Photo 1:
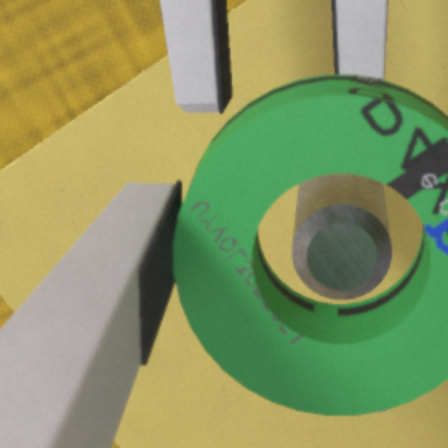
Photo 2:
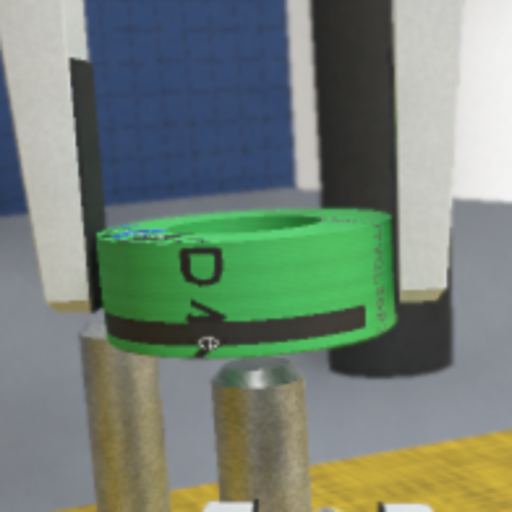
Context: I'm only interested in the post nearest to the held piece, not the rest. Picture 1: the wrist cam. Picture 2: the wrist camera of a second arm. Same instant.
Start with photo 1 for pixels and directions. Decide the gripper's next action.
Shift the held piece 6.1 mm away from the viewer. Then push it straight on.
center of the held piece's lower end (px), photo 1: [340, 225]
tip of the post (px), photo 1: [342, 257]
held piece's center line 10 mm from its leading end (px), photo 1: [341, 249]
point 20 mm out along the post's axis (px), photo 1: [342, 309]
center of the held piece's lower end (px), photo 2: [251, 328]
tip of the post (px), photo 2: [256, 363]
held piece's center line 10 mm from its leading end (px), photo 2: [246, 254]
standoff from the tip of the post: 6.1 mm
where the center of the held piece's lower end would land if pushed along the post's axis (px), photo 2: [254, 372]
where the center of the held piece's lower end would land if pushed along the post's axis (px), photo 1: [340, 212]

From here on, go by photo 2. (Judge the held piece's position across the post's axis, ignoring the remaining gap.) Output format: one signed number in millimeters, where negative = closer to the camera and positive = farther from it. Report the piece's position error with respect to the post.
-6.1

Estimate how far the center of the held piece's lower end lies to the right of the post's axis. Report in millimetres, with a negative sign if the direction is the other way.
-0.4

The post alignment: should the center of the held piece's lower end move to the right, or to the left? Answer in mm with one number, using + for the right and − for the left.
0.4

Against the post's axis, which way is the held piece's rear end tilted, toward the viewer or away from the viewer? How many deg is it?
0°
